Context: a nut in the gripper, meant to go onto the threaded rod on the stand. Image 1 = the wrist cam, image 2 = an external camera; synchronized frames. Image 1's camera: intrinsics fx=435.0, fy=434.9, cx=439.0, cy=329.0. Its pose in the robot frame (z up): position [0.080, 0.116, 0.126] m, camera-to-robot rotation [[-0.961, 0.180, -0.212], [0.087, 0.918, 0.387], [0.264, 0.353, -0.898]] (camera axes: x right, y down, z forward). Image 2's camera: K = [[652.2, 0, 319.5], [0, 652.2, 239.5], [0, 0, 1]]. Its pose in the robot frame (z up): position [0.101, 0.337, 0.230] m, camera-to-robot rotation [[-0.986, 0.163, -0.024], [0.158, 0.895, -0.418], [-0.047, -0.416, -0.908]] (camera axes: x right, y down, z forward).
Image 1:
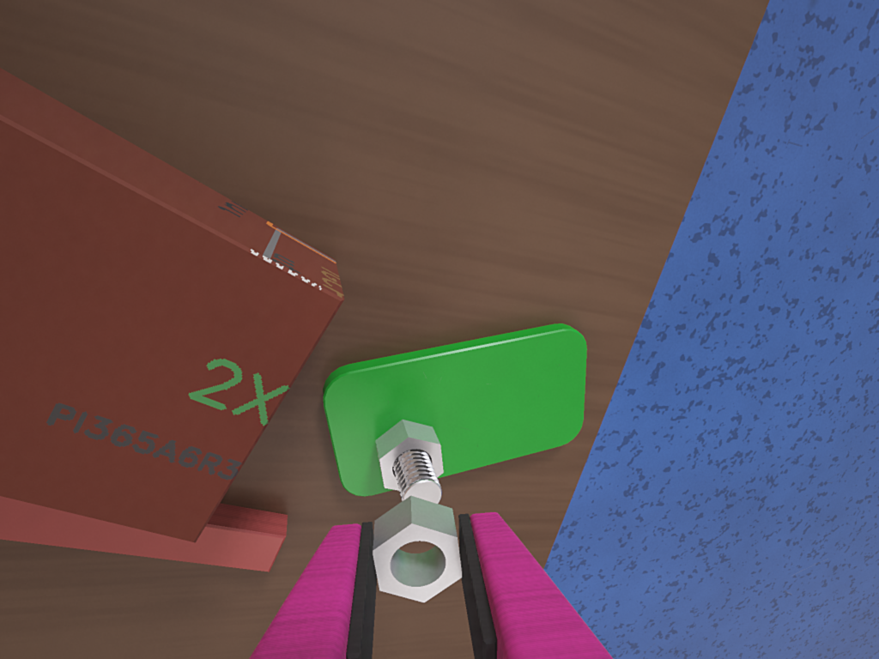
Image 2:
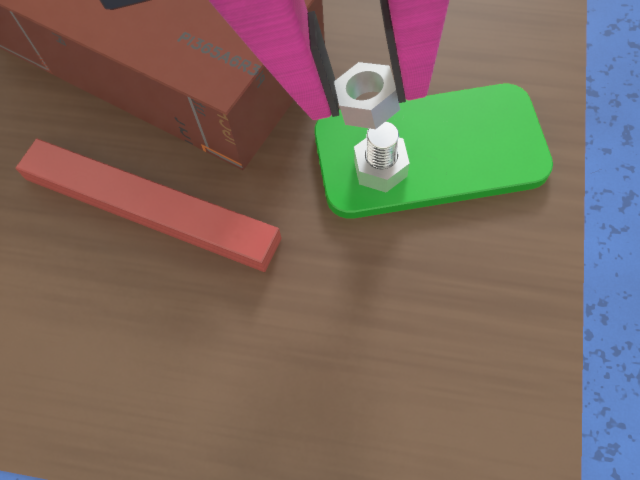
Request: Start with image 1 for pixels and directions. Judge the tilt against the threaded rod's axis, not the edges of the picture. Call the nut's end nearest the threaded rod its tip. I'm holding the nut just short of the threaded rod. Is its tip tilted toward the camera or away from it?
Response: Away from the camera.

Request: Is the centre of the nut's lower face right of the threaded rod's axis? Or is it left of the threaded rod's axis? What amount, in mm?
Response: Left, 4.2 mm

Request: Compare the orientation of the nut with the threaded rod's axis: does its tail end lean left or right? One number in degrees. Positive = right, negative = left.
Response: -9

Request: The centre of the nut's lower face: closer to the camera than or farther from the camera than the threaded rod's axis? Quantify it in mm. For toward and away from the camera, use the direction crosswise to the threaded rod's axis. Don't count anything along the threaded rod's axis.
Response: Closer, 3.6 mm
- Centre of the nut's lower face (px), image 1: [416, 532]
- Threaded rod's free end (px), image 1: [422, 497]
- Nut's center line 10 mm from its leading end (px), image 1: [418, 563]
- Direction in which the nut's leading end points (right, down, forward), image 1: [-0.09, -0.26, 0.96]
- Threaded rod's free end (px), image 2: [383, 134]
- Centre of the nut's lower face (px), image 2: [369, 105]
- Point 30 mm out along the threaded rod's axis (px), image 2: [386, 81]
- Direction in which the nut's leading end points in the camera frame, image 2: [0.23, 0.49, 0.84]
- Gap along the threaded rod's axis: 14.1 mm
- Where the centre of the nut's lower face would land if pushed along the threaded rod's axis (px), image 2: [368, 129]
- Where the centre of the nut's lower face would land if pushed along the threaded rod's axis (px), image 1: [405, 493]
